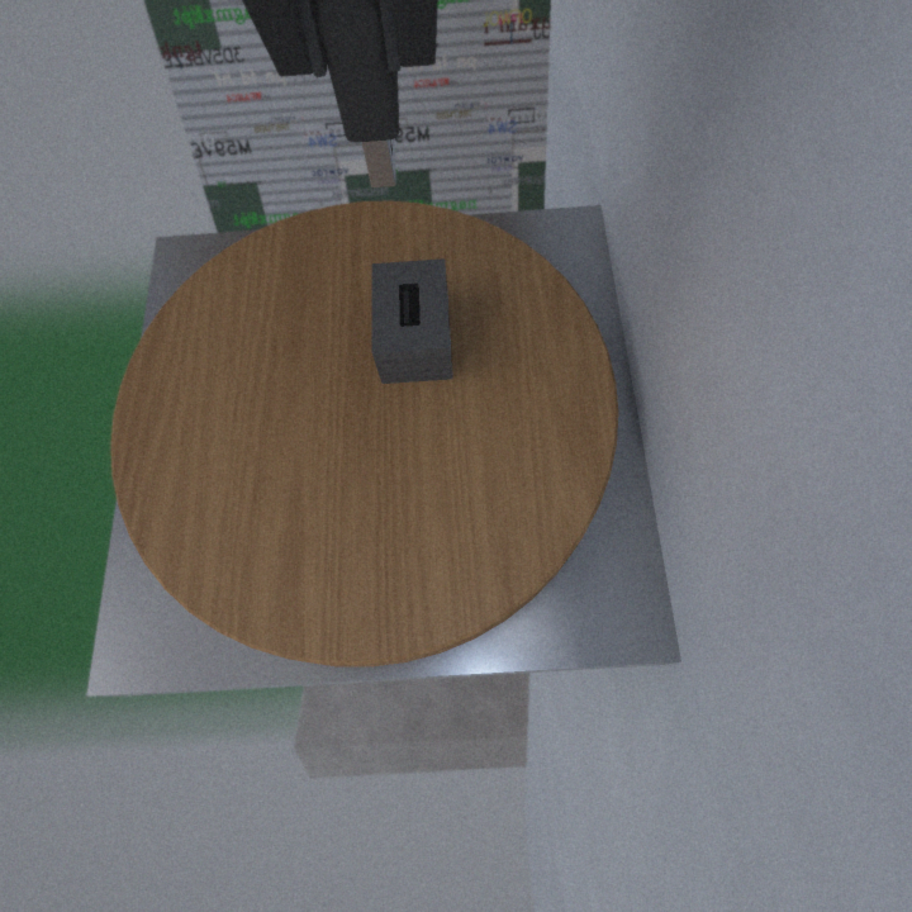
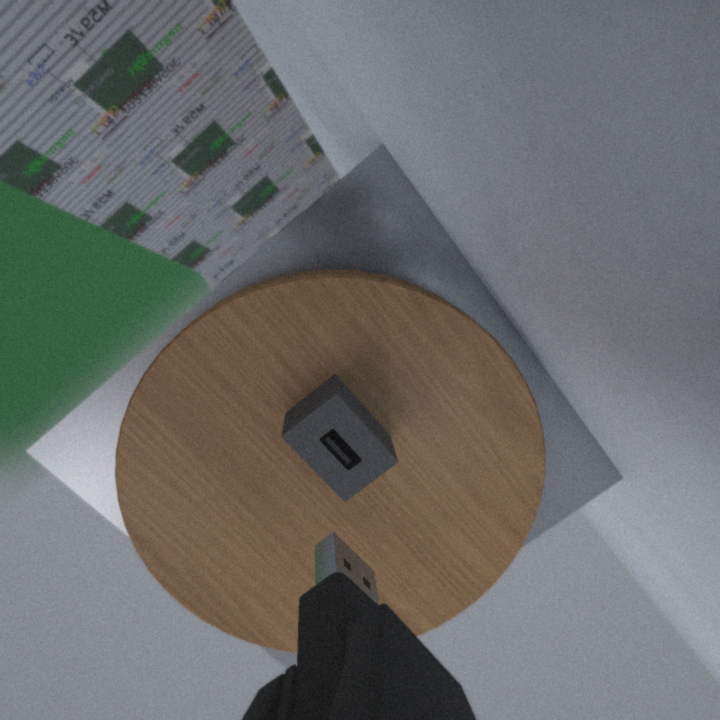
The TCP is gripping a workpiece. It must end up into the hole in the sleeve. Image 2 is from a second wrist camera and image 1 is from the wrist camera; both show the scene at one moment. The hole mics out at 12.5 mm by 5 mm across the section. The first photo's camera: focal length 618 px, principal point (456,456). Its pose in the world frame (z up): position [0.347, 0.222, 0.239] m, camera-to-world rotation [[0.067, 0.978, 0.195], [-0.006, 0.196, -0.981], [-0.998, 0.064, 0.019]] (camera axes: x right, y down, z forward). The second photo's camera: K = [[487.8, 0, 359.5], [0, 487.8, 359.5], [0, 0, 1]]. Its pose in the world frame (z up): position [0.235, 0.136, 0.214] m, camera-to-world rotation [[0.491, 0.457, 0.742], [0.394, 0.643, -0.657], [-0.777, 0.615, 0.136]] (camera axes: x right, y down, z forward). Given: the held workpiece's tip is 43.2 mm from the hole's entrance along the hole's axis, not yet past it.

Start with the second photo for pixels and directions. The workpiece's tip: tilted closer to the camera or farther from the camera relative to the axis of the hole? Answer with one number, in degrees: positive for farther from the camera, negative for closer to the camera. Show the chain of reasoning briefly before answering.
If it were straight, the workpiece would be seen about 39° from end-on
It's seen about 41° from end-on
Its rear end leans 41 - 39 = 2° farther from the camera, so its tip points closer to the camera
Answer: -2
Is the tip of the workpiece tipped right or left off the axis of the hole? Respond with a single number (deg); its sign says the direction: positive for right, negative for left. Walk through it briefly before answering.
Tip at (344,558)
10 mm back along its center line: (348,601)
If it were straight, that would be at (347,600)
The difference has a component of 1.4 px right
At about 6.16 px/mm, that's 1.4 / 6.16 = 0.2 mm
Its rear end leans asin(0.2 / 10) = 1° that way, so its tip points left
Answer: -1
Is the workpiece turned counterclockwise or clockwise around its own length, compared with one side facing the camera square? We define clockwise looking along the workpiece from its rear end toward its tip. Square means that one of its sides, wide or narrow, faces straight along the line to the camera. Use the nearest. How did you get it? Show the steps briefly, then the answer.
Across its tip, its midline runs from (335,564) to (354,551)
Square to the camera, that would run from (332,559) to (357,556)
So it's rolled about 35° counterclockwise
Answer: Counterclockwise
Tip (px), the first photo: (383,161)
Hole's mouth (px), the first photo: (409,304)
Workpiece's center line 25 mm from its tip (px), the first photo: (357,29)
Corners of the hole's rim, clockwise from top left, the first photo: (398,284), (418,282), (420,325), (399,326)
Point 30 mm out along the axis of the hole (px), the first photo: (393,217)
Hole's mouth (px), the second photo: (340,449)
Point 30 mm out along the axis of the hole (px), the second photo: (345,517)
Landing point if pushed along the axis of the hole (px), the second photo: (338,447)
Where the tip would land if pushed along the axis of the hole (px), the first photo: (409,300)
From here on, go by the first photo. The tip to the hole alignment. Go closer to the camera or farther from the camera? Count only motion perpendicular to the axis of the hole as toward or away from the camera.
Closer
